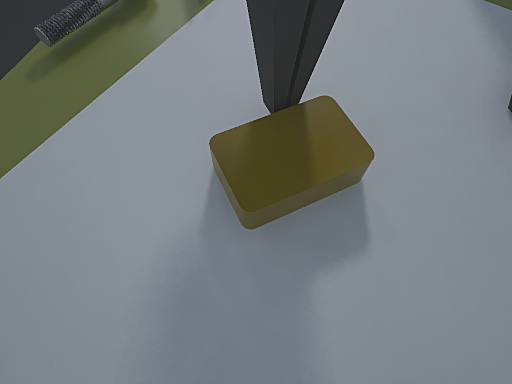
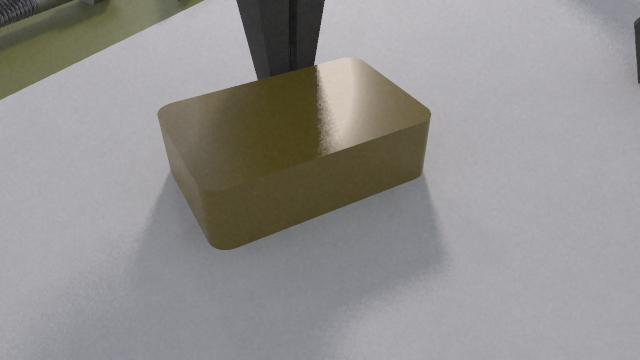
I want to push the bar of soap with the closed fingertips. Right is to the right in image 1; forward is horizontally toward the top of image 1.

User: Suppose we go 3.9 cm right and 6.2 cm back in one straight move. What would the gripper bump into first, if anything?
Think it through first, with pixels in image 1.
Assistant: Path of the gripper's tip: (279, 108) to (345, 186)
Height above the table: 0.5 cm to 0.5 cm
After 0.7 cm, a finger hits the bar of soap at (298, 104).
Answer: The bar of soap
